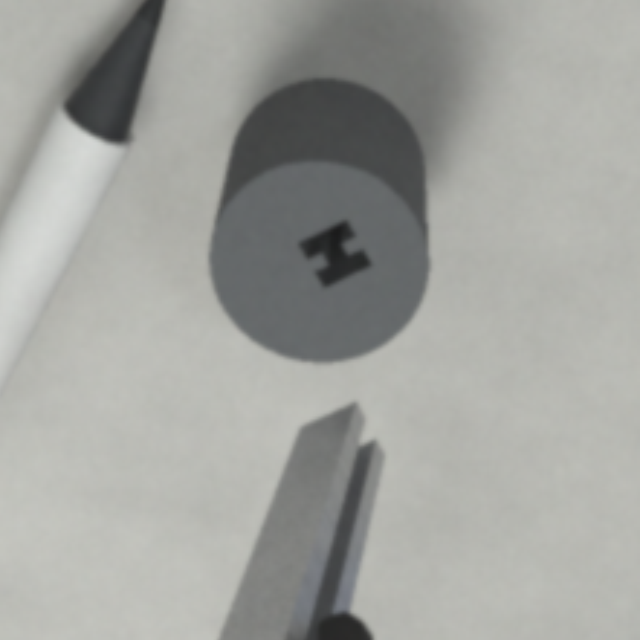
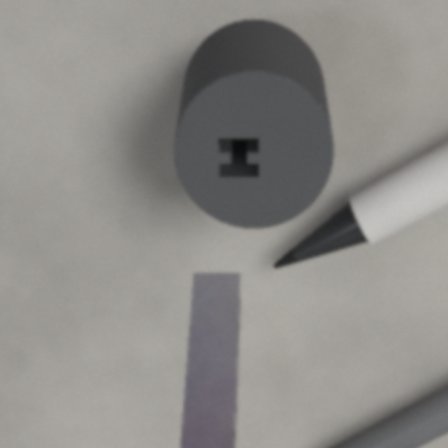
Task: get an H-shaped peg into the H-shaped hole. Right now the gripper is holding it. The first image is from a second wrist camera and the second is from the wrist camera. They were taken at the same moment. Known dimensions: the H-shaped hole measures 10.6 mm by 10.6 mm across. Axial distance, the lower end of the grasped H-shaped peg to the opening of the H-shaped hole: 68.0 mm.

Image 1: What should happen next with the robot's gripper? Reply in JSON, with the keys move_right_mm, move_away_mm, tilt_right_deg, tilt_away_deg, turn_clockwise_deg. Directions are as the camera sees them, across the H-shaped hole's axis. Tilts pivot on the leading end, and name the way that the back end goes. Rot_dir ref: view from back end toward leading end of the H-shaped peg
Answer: {"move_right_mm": -3.2, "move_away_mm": 2.1, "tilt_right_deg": 6, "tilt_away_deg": 11, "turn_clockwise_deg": 0}
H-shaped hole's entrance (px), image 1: [335, 254]
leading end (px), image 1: [342, 441]
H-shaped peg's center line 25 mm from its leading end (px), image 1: [322, 507]
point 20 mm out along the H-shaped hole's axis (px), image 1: [331, 304]
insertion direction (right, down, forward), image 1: [0.02, -0.63, 0.78]
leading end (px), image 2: [217, 290]
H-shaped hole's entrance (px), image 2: [239, 158]
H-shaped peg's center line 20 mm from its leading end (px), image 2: [213, 359]
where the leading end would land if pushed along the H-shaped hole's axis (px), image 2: [224, 158]
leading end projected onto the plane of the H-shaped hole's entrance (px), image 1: [352, 245]
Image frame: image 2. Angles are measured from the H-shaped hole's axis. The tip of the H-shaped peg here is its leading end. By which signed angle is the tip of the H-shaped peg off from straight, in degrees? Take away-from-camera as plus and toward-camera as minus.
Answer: -12°
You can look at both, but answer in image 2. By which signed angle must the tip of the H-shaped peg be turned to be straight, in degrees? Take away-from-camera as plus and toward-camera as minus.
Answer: +12°
